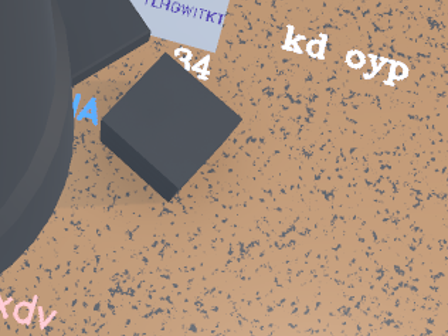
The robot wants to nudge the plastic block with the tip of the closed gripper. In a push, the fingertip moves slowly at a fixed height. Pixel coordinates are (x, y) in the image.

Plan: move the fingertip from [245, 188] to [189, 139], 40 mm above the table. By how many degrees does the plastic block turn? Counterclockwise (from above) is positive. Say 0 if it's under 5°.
0
